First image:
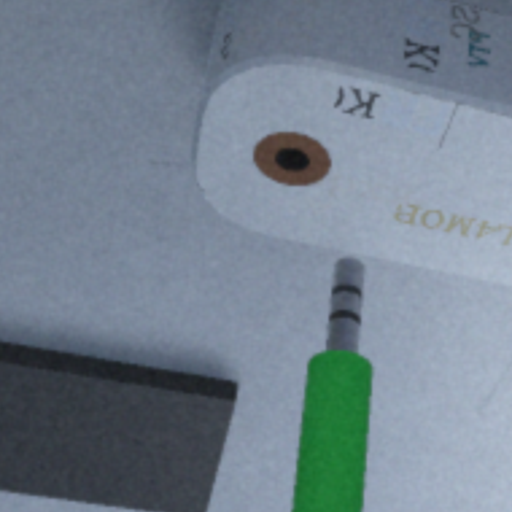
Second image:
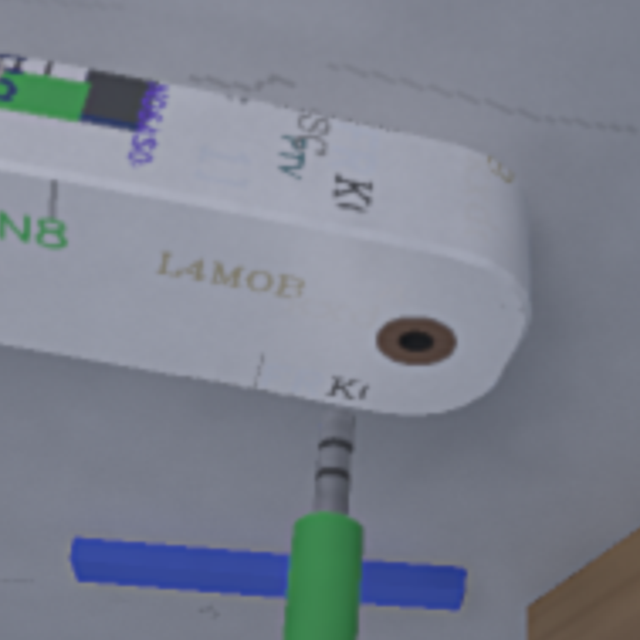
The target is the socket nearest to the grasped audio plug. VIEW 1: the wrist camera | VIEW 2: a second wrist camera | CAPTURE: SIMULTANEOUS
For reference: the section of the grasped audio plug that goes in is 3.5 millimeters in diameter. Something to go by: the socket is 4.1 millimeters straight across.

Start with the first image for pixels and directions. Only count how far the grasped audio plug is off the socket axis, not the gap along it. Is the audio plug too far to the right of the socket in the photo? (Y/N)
Y

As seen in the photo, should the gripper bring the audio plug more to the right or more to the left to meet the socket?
It should bring it more to the left.

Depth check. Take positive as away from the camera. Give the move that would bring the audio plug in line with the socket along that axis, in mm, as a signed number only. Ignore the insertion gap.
-2.4

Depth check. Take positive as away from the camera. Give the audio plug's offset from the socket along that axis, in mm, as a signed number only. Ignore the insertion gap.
+2.4
